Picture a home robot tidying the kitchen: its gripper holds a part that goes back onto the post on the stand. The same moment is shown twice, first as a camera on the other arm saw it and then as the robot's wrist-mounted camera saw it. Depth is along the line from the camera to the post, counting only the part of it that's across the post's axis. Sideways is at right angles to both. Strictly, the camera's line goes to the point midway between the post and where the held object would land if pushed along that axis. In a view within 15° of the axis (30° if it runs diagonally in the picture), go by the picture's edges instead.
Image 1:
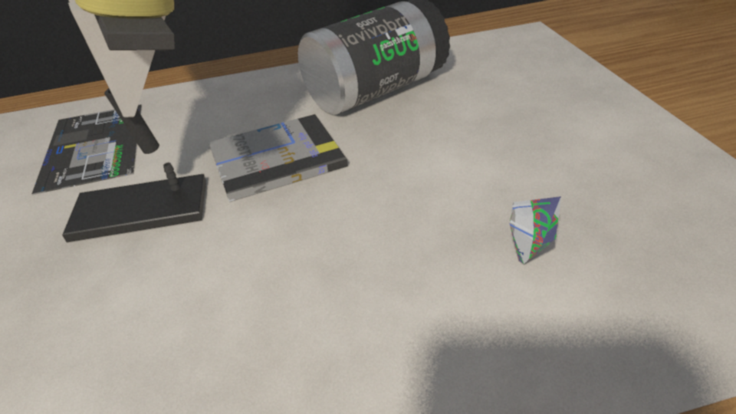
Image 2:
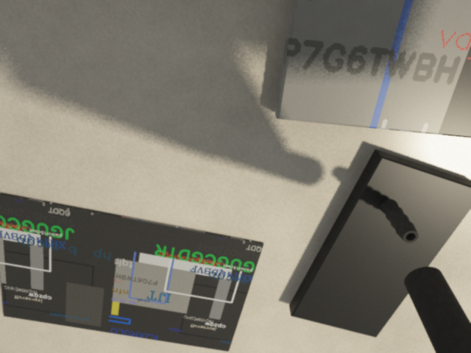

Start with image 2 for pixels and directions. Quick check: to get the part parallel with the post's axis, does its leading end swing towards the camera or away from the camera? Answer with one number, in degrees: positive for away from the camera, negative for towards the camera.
8
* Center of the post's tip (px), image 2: (410, 236)
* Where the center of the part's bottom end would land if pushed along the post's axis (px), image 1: (158, 166)
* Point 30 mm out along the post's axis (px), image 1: (147, 112)
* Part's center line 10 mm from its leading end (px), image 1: (141, 132)
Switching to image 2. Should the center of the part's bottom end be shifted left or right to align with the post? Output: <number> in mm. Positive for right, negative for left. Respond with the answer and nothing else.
3
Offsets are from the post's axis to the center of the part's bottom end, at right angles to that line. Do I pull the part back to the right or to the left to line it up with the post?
right
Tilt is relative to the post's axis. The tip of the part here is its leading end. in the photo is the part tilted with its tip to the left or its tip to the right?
right
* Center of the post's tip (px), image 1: (167, 164)
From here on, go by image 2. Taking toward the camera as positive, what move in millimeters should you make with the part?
3 mm
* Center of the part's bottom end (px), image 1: (151, 148)
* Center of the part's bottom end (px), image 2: (422, 277)
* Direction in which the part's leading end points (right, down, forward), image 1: [0.21, 0.70, 0.69]
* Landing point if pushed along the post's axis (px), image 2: (404, 249)
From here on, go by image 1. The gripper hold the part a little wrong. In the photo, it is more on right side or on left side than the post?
Left side
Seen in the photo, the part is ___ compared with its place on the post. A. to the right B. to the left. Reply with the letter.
B
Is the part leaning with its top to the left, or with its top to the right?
Top to the left
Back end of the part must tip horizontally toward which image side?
Right
